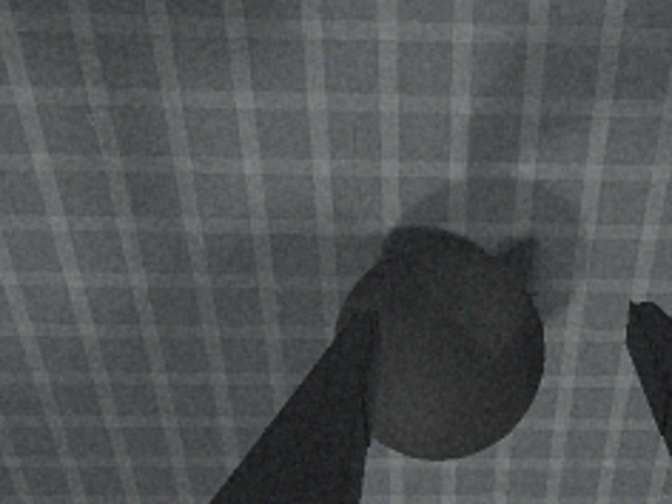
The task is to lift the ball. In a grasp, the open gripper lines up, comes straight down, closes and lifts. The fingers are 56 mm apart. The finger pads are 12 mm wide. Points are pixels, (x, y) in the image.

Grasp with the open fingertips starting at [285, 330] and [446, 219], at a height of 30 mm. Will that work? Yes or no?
No
